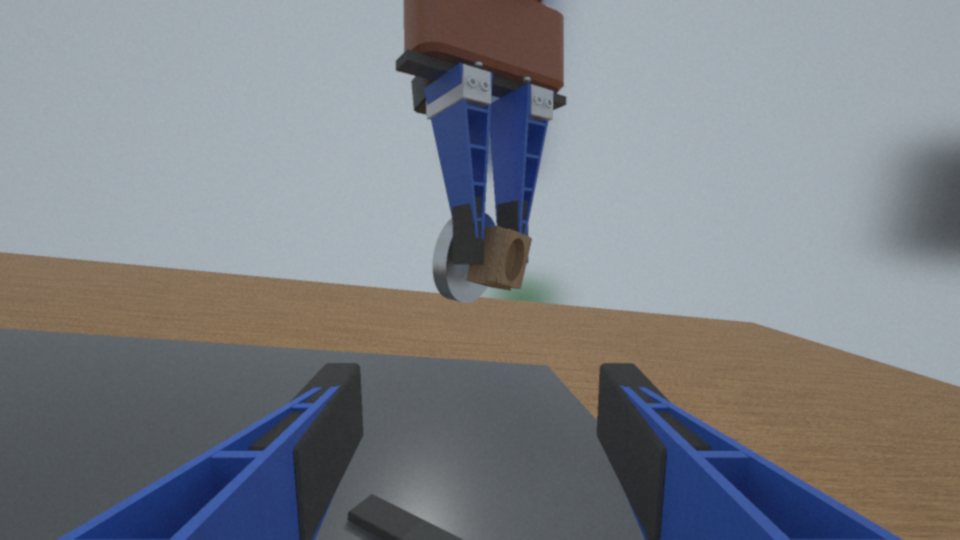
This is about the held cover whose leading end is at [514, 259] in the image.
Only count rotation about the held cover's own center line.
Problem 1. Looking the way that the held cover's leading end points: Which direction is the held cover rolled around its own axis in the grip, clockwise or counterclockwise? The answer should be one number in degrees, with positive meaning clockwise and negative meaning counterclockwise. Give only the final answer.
-15
